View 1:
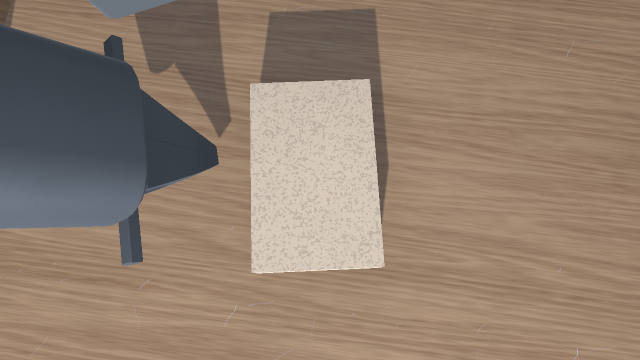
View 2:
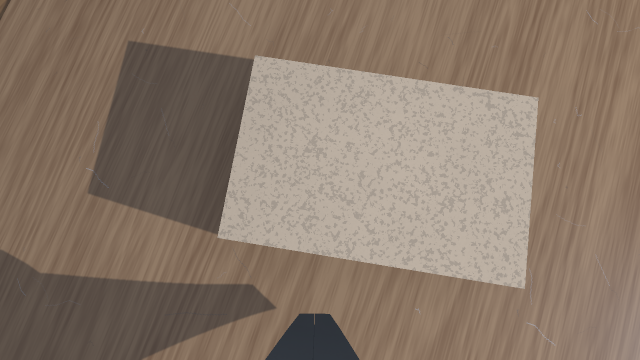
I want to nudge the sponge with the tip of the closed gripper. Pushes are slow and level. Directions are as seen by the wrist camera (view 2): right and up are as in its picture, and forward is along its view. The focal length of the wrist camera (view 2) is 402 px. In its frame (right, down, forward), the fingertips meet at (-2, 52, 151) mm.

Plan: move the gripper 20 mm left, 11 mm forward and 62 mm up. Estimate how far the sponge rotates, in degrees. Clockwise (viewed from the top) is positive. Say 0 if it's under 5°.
30

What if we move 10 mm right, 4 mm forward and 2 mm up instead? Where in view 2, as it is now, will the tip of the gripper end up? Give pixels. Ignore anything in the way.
(341, 309)

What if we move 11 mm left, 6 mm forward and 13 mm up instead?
(287, 280)

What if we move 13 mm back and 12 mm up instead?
(314, 297)
